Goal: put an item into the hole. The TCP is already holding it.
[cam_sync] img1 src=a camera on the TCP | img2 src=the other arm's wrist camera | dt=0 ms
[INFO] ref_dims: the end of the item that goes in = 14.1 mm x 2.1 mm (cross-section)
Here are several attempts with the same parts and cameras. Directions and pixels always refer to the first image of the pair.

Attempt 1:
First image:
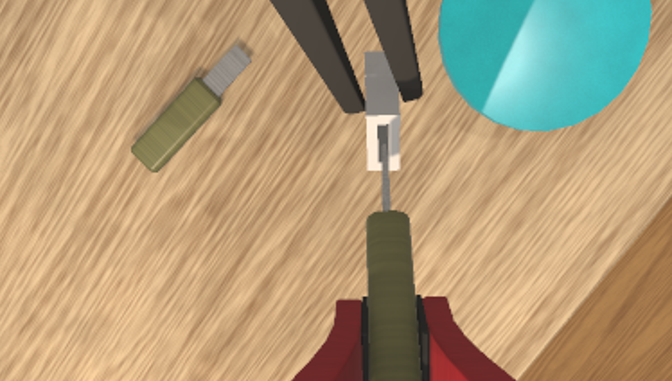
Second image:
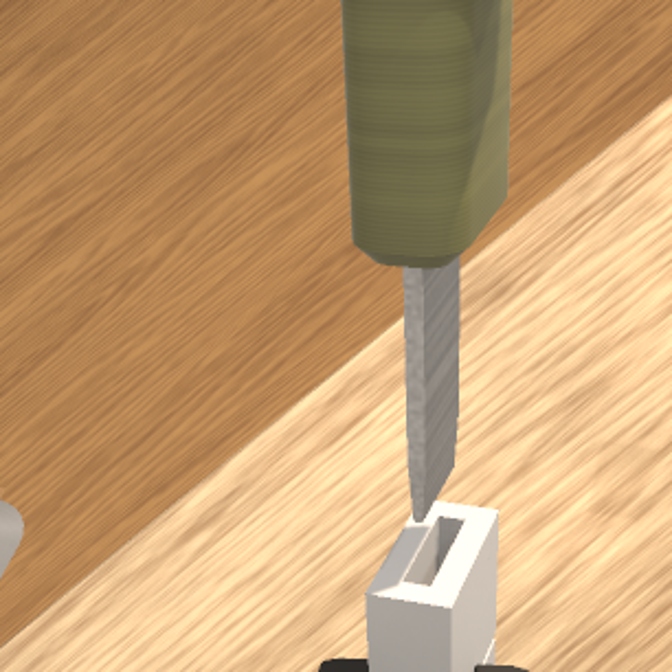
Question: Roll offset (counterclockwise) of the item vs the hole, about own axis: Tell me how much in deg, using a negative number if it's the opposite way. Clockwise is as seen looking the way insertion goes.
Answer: 0

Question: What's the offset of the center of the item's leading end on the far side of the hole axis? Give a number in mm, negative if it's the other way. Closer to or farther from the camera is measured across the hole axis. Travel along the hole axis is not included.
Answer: 0.0

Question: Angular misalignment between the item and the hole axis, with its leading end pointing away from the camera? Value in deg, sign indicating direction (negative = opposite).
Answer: 0

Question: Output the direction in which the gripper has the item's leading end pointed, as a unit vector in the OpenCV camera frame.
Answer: [-0.02, -0.79, 0.61]

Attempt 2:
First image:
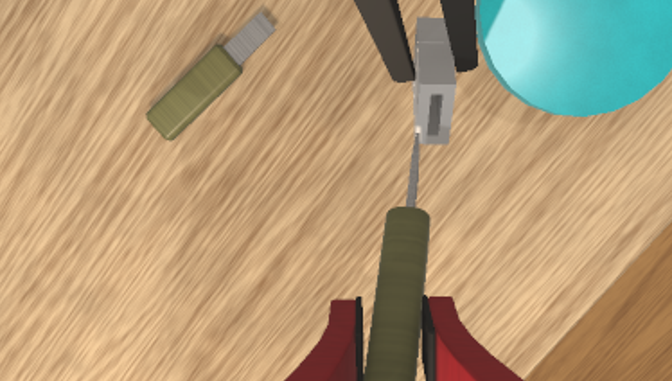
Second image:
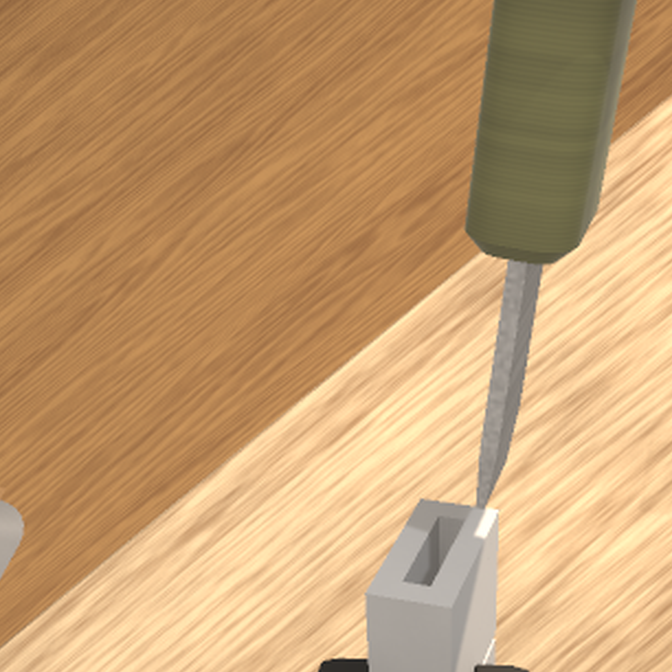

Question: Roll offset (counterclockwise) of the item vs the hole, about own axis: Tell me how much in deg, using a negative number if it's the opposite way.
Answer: 2

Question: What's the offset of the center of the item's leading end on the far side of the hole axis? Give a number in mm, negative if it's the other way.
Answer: 8.5

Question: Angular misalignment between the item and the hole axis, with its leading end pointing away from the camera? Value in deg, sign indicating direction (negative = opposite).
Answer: -3

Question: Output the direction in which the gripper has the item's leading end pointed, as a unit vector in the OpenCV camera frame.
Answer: [0.11, -0.84, 0.54]
